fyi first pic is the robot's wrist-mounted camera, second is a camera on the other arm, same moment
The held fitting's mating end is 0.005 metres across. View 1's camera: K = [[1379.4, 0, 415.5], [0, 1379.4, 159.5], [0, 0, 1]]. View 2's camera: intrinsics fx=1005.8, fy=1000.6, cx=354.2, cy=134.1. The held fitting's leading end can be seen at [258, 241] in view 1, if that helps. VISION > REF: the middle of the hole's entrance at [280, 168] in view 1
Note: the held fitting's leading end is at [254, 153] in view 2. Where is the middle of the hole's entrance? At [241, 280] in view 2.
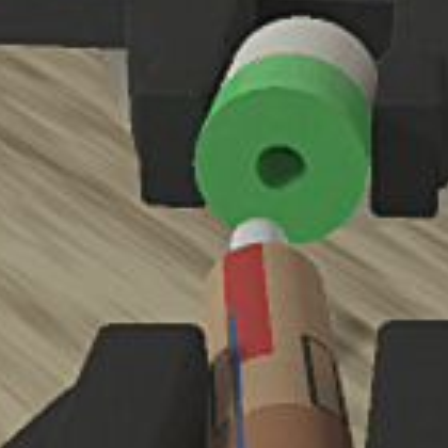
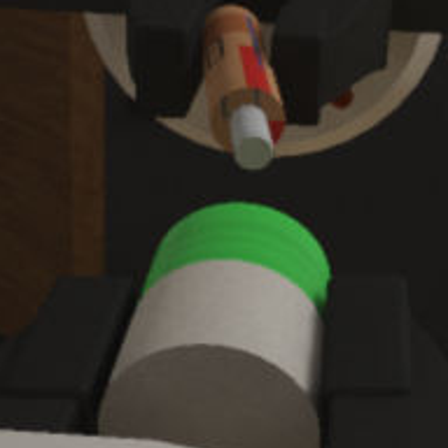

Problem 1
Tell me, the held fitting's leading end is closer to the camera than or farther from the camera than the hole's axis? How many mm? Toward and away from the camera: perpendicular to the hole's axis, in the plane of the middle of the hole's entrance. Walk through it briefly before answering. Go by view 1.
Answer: View 1: tip at [258, 241], hole at [280, 168]
View 2: tip at [254, 153], hole at [241, 280]
Let g be the gap along the axis, d the offset away from view 1's camera, and s the offset to the right in view 1
s ≈ 0.0 mm
In view 1 it looks 7.0 mm out along the axis: 0.42 g + 0.91 d = 7.0
In view 2 it looks 16.1 mm out along the axis: 0.55 g - 0.73 d - 0.4 s = 16.1
Solving: g = 24.5 mm, d = -3.6 mm
So: closer, 3.6 mm
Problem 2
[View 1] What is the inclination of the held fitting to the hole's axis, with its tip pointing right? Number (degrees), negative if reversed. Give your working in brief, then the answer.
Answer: Tip at [258, 241]
30 mm back along its center line: [278, 432]
If it were straight, that would be at [200, 432]
The difference has a component of 74.7 px right
At about 14.0 px/mm, that's 74.7 / 14.0 = 5.3 mm
Its back end leans asin(5.3 / 30) = 10° that way, so its tip points left
So: -10
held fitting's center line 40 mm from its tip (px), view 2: [233, 49]
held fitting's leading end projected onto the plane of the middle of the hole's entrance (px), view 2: [230, 252]
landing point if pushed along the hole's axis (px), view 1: [289, 138]
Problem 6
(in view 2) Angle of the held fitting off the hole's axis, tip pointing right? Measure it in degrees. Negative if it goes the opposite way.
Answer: 10
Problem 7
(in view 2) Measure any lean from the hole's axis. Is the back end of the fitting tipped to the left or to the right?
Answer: left
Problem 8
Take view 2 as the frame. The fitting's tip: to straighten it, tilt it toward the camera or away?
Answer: Away, by 3°.
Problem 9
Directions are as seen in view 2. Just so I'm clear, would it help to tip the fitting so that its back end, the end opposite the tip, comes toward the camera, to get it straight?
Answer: Yes
